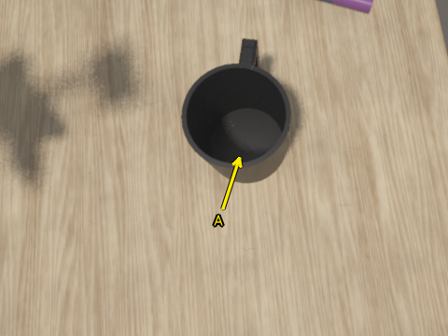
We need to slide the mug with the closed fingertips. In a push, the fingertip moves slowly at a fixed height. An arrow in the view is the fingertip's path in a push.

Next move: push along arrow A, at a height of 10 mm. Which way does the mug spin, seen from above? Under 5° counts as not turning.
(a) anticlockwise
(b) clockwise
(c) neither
c

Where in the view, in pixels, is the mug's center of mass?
(244, 126)

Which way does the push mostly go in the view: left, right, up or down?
up

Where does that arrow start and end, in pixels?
From (223, 208) to (239, 158)
